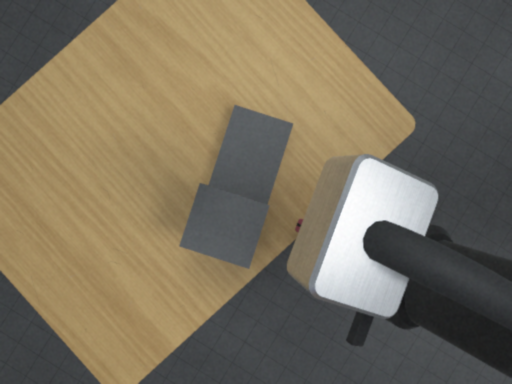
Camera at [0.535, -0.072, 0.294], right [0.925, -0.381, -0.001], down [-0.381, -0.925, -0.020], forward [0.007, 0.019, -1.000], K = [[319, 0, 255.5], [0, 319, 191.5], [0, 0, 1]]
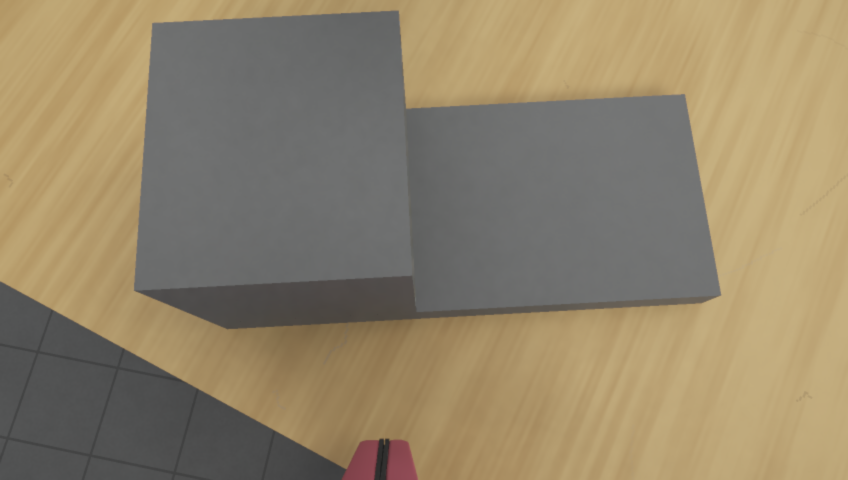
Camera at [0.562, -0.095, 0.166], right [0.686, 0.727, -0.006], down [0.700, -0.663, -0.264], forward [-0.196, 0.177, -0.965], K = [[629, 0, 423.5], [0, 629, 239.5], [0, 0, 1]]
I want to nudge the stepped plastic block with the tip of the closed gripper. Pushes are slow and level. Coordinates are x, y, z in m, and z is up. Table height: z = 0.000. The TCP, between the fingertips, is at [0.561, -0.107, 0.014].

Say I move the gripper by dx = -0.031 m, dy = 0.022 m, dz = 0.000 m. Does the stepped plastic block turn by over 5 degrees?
No.
